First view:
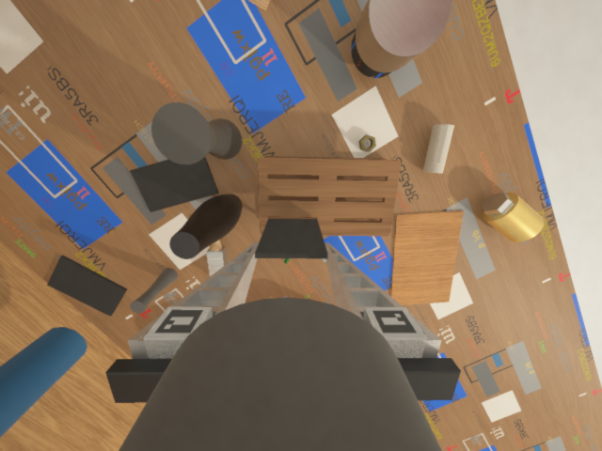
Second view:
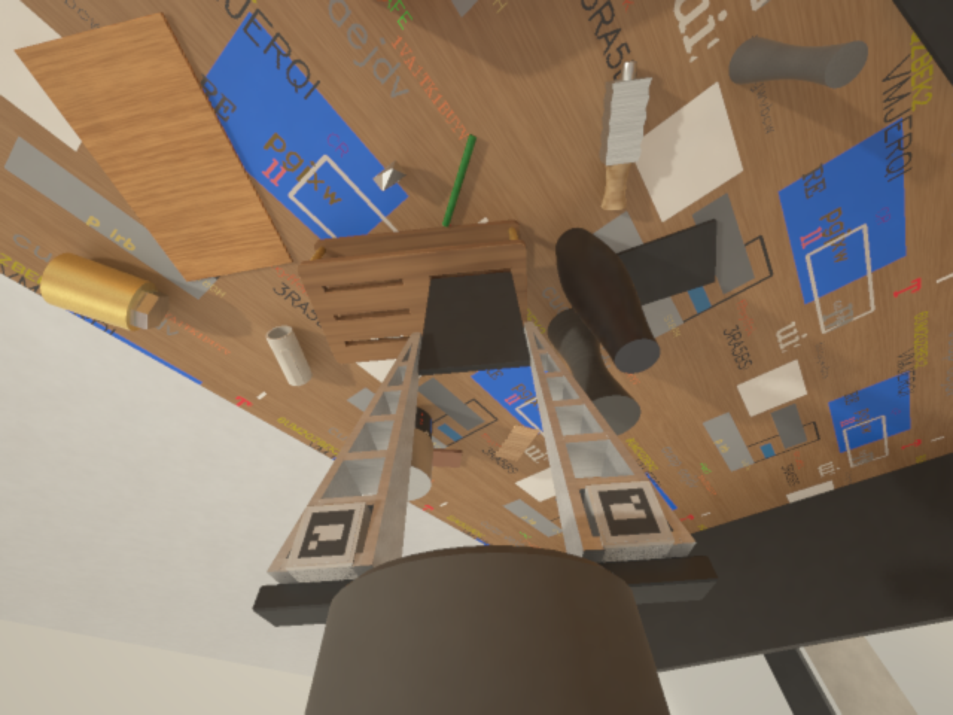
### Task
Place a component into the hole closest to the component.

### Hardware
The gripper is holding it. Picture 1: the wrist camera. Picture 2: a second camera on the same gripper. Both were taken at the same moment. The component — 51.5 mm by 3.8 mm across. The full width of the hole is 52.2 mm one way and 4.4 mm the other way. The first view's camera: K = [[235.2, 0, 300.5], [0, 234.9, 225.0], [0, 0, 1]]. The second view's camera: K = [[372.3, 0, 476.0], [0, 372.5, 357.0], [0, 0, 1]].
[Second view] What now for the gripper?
It's lined up and straight, so push it straight in.
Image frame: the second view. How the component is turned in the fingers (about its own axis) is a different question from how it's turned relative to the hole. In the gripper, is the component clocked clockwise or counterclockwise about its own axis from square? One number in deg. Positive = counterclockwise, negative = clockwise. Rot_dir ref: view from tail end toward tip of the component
0.0
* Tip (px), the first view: (292, 220)
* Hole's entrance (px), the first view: (292, 219)
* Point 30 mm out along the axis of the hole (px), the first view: (292, 228)
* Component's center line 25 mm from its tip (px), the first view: (292, 227)
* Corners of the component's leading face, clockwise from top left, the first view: (268, 218), (317, 218), (317, 222), (268, 221)
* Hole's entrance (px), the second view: (470, 275)
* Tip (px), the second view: (470, 277)
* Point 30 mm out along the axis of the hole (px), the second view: (471, 299)
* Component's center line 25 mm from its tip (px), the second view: (471, 298)
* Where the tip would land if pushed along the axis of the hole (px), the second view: (470, 275)
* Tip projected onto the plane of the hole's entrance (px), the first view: (292, 219)
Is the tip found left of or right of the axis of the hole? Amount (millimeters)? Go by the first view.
0.0 mm
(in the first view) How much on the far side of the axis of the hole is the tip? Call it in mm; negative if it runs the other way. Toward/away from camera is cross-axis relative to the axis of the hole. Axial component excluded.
0.0
